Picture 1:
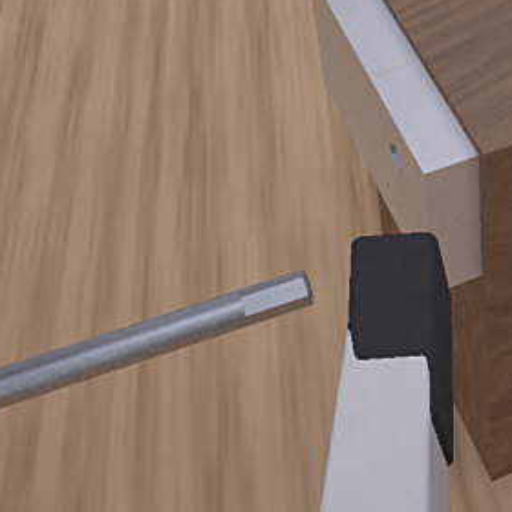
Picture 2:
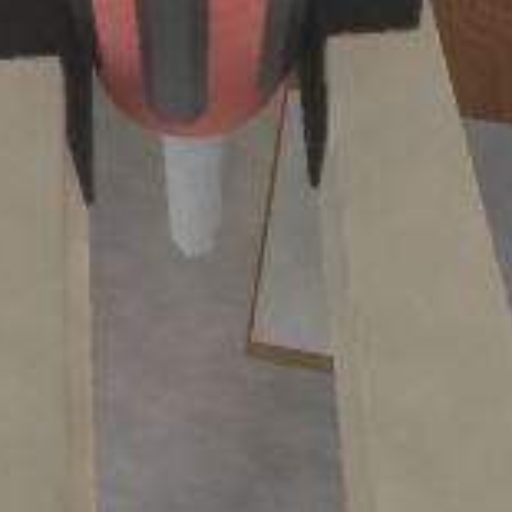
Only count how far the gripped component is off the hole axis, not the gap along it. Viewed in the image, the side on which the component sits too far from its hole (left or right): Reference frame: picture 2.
Left
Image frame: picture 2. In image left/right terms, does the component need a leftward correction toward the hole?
No
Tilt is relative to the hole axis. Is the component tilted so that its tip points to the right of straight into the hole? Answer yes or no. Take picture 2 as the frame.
no
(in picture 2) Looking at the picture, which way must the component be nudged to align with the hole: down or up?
Down
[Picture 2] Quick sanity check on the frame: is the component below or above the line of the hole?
Above
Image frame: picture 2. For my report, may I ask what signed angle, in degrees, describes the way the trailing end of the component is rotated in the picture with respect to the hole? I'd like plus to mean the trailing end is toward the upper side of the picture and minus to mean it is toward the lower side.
+6°
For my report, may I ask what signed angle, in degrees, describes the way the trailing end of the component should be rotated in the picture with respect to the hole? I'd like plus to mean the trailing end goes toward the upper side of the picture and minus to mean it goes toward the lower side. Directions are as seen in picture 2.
-6°
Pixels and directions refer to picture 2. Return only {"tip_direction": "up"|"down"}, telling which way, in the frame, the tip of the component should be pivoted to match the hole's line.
{"tip_direction": "up"}
